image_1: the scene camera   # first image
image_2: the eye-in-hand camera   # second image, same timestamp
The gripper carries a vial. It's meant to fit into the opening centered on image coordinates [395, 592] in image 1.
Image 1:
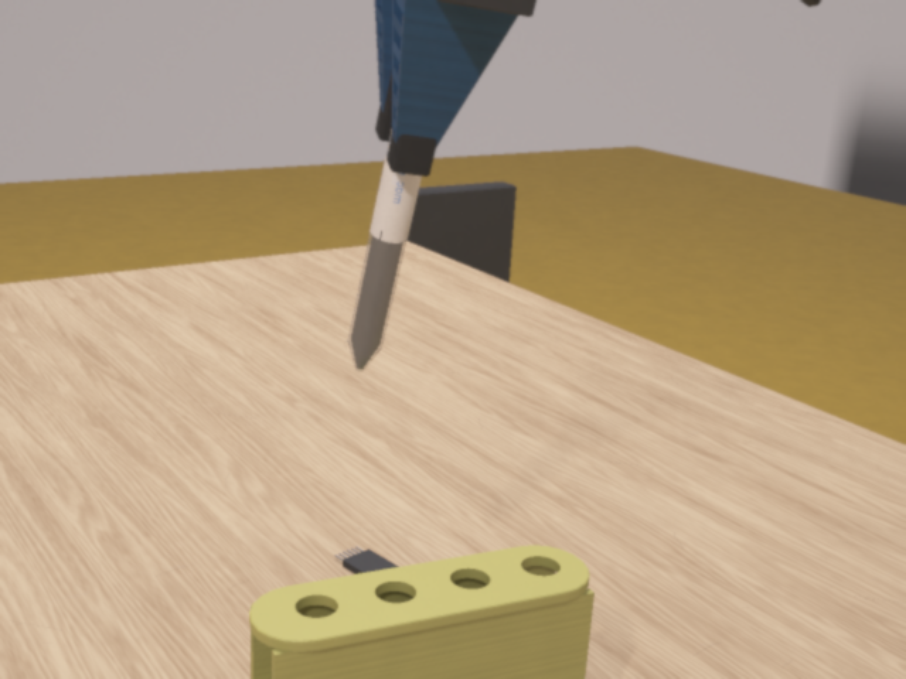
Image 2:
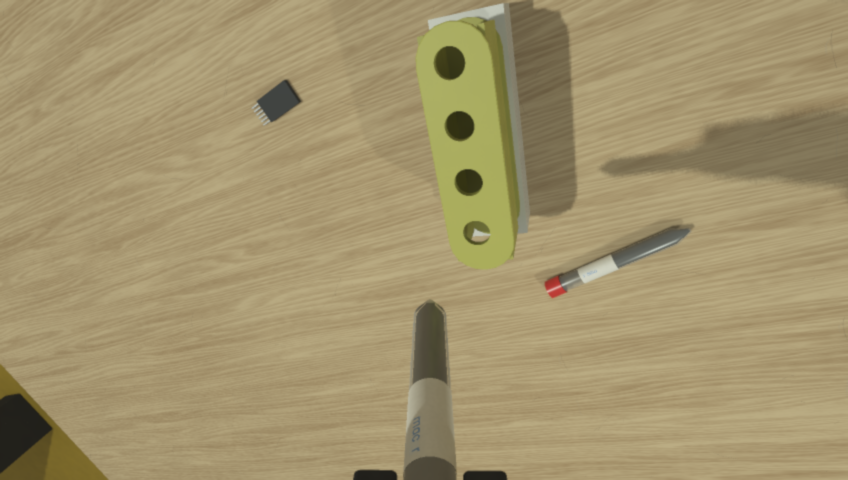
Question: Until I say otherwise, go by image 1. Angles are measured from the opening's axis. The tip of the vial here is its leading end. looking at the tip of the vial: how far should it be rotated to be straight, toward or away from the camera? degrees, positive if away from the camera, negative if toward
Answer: -12°

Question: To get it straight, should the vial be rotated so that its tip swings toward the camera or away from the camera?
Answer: Toward the camera

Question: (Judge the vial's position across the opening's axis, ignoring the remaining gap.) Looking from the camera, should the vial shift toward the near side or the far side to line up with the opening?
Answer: Far side

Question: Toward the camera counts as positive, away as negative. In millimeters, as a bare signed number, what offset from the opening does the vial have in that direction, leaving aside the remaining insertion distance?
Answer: 3

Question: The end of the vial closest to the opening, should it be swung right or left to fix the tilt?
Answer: It should be swung right.

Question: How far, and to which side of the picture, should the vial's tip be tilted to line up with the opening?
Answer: 9° to the right
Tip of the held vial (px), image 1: x=359, y=369
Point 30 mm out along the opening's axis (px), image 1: x=399, y=509
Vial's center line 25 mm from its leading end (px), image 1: x=375, y=297
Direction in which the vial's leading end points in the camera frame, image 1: [-0.22, 0.83, 0.51]
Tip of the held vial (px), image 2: x=429, y=302
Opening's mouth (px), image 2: x=468, y=182
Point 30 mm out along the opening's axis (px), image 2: x=456, y=208
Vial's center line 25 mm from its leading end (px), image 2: x=430, y=345
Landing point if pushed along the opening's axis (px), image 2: x=468, y=209
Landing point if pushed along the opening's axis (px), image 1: x=352, y=595
